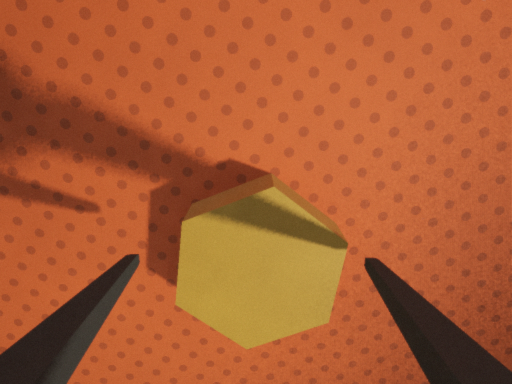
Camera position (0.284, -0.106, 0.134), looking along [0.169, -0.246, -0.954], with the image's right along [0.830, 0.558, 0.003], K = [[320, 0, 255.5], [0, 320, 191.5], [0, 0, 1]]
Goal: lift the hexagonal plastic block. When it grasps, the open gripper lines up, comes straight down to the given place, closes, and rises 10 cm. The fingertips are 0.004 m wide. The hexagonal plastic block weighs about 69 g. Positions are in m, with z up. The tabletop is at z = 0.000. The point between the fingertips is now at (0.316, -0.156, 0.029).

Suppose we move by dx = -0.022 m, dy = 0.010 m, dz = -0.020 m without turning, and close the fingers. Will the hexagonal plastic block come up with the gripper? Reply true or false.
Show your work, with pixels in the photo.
Open fingertips: (119, 187) and (322, 190)
Their height above the table: 0.009 m
Way in: clear.
The fingers overlap it by 0.012 m from their tips.
They only catch its edge, so the first finger pushes it aside.
Answer: false

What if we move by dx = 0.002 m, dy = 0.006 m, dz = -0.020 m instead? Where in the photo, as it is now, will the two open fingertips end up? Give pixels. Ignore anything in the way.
(166, 227) and (361, 230)

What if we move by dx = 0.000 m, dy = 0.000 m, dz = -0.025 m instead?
(159, 230) and (346, 232)

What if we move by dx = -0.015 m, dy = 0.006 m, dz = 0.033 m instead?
(52, 275) and (377, 279)

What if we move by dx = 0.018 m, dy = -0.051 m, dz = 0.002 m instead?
(119, 374) and (320, 377)

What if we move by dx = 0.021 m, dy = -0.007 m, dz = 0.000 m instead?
(178, 299) and (393, 302)
